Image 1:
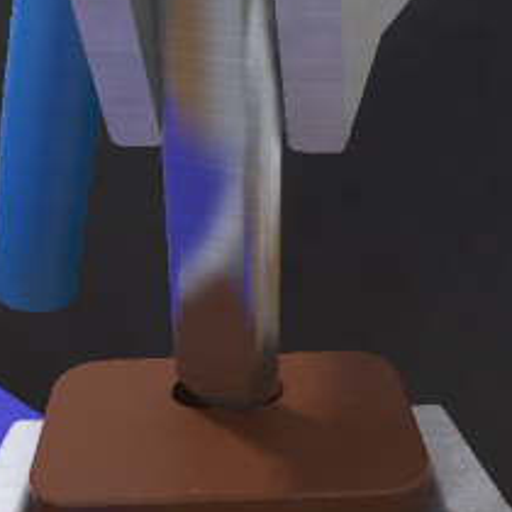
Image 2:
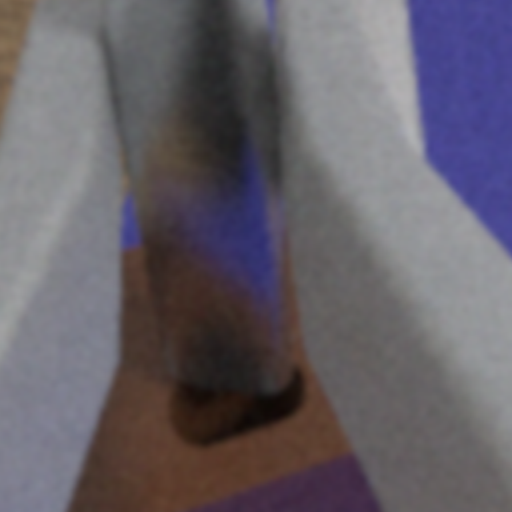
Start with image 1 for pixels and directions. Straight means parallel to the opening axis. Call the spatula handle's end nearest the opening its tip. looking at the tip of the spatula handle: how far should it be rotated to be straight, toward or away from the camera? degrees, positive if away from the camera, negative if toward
-3°
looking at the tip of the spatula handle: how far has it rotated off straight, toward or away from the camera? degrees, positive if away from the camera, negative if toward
+3°
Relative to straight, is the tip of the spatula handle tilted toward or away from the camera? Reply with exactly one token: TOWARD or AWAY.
AWAY
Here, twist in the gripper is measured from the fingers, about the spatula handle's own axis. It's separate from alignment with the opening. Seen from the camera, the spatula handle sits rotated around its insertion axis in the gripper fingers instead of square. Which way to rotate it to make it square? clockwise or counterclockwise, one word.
counterclockwise
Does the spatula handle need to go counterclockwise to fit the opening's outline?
Yes
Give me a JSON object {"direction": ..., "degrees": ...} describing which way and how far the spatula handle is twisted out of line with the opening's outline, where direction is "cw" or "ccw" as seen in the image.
{"direction": "cw", "degrees": 29}
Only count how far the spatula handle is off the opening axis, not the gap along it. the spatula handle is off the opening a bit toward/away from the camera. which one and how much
toward, 3 mm
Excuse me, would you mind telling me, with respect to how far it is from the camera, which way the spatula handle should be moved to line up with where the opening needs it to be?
Farther from the camera
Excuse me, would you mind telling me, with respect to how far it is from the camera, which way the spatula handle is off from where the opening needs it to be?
Too near the camera
